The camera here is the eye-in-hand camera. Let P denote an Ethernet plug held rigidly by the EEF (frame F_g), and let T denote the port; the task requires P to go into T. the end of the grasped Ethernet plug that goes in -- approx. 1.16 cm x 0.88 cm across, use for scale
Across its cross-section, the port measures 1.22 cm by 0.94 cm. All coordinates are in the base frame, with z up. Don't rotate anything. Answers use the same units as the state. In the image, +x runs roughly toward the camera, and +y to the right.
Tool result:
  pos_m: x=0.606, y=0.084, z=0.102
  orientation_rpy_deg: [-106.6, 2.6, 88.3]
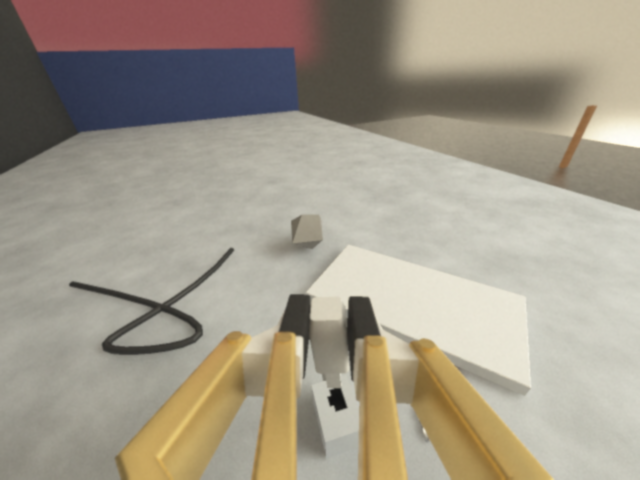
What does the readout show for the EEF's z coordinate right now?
0.102
